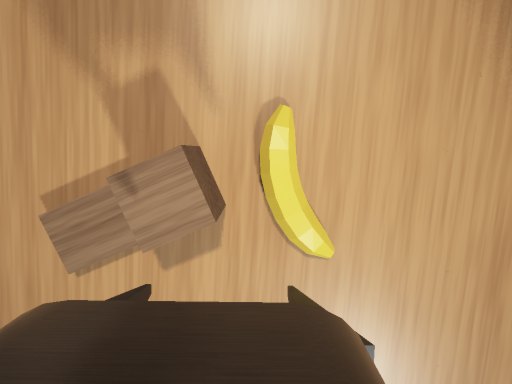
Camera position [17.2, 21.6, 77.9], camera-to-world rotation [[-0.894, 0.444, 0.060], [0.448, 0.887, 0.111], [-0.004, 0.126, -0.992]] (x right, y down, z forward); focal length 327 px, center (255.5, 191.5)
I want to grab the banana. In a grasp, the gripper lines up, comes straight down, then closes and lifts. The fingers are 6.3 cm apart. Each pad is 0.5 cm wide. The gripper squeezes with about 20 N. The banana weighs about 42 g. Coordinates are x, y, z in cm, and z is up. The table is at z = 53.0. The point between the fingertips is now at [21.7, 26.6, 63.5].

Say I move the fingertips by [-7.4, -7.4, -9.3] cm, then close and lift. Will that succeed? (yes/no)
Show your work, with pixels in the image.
Open fingertips: [234, 98] and [324, 99]
Their height above the table: 1.2 cm
Way in: clear.
Between the pads: nothing. They close 0.7 cm to the side of it.
Answer: no

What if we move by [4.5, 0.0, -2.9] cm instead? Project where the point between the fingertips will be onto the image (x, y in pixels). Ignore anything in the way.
[154, 301]

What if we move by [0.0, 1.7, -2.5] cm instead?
[239, 296]

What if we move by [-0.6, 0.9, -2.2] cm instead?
[241, 281]

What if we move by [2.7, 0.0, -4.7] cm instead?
[188, 276]

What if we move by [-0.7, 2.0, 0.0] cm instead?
[252, 319]

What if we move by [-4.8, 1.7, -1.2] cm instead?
[324, 267]

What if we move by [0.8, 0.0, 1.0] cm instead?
[200, 307]
